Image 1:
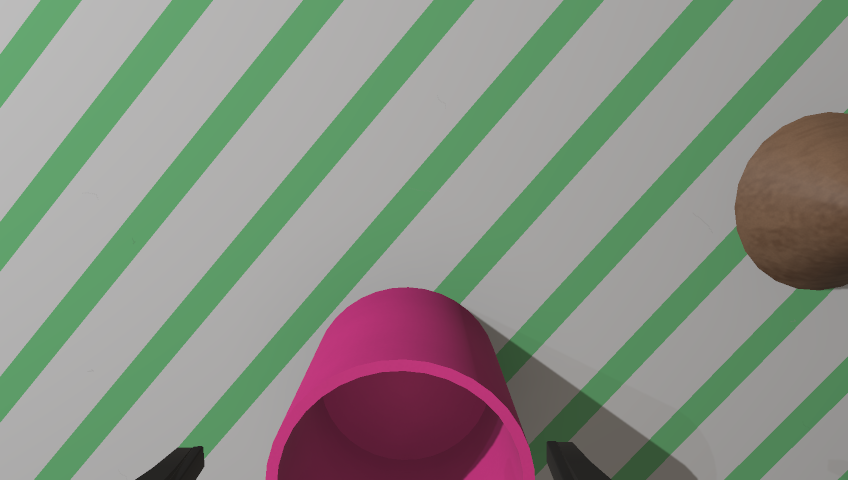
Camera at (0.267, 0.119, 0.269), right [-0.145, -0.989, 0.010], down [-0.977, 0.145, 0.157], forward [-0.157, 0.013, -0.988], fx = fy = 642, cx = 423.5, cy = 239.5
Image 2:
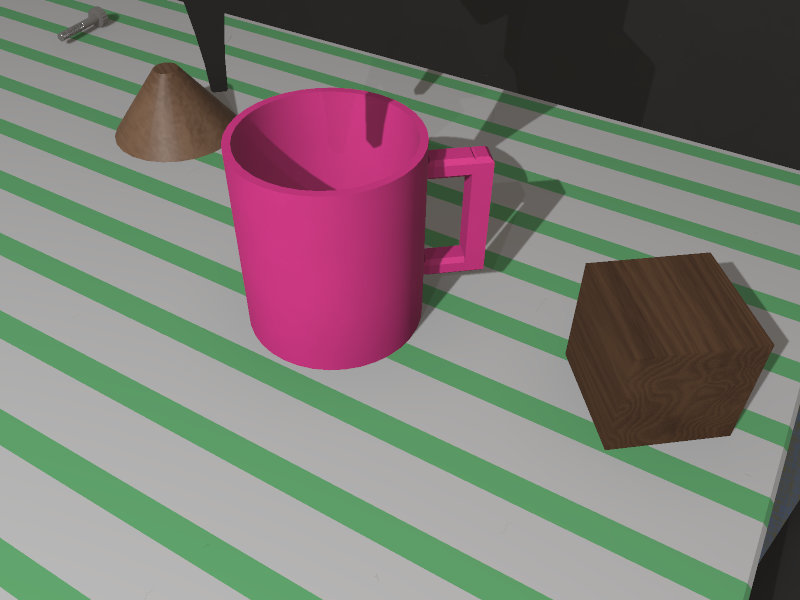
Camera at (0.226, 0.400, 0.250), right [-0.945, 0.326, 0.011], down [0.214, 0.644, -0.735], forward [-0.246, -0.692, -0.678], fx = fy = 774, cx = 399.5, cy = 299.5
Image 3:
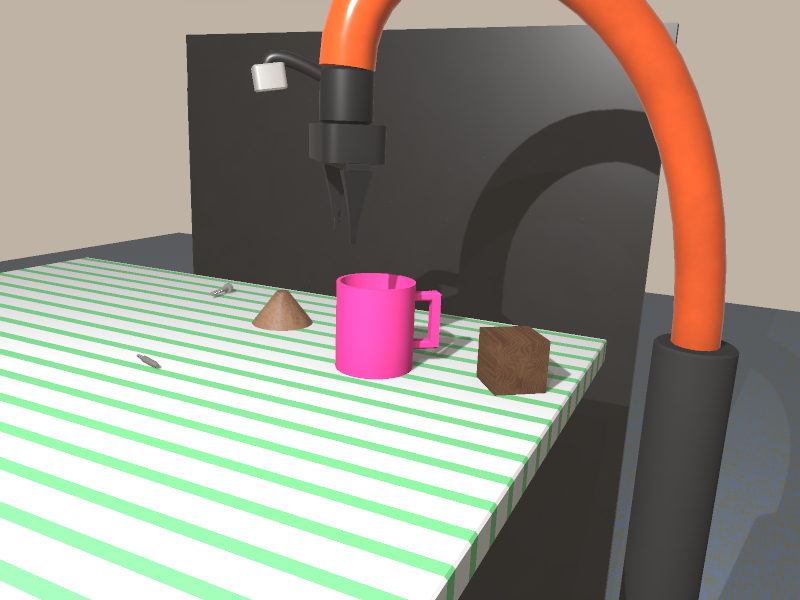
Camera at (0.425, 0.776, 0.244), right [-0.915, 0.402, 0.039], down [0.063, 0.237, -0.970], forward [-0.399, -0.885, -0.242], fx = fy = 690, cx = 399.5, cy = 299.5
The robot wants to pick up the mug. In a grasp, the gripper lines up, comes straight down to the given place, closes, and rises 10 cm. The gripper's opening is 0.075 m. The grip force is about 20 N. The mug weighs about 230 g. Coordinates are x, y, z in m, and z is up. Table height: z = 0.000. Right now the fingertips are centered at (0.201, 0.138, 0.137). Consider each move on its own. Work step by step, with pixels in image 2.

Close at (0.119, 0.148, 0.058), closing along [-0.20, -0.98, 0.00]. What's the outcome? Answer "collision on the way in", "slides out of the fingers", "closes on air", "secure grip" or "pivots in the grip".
Open fingertips: (425, 150) and (455, 252)
Their height above the table: 0.058 m
Way in: clear.
The fingers overlap it by 0.021 m from their tips.
Width at the pads: 0.011 m
Once gripped, the pads press on it head-on.
Weight: about 230 g
Center of mass: (345, 240), 0.041 m horizontally from the middle of where it's gripped
The pads can hold that.
Answer: secure grip

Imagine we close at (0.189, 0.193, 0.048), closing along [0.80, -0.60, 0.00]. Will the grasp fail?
Open fingertips: (216, 298) and (401, 343)
Their height above the table: 0.048 m
Way in: clear.
Between the pads: nothing. They close 0.015 m to the side of it.
Answer: Yes

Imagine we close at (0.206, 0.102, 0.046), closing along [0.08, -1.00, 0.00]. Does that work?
Open fingertips: (203, 157) and (244, 246)
Their height above the table: 0.046 m
Way in: a finger hits the mug at (233, 154).
Answer: No

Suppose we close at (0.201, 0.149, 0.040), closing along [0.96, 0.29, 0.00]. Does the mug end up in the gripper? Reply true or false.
Open fingertips: (170, 306) and (331, 238)
Their height above the table: 0.040 m
Way in: clear.
The fingers overlap it by 0.051 m from their tips.
Width at the pads: 0.003 m
Once gripped, the pads press on it head-on.
Weight: about 230 g
Center of mass: (345, 240), 0.044 m horizontally from the middle of where it's gripped
The pads can hold that.
Answer: true

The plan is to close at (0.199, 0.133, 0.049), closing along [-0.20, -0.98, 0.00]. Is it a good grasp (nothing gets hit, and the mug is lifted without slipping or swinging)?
Open fingertips: (250, 180) and (248, 289)
Their height above the table: 0.049 m
Way in: clear.
The fingers overlap it by 0.042 m from their tips.
They meet a corner or a slope.
That's too steep for friction to hold.
Answer: No.

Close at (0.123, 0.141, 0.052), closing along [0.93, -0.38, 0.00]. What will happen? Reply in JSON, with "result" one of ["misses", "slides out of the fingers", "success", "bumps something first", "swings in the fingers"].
Open fingertips: (339, 197) and (510, 204)
Their height above the table: 0.052 m
Way in: clear.
The fingers overlap it by 0.039 m from their tips.
Width at the pads: 0.035 m
Once gripped, the pads press on it about 15° from head-on.
Weight: about 230 g
Center of mass: (345, 240), 0.046 m horizontally from the middle of where it's gripped
The pads can hold that.
Answer: {"result": "success"}
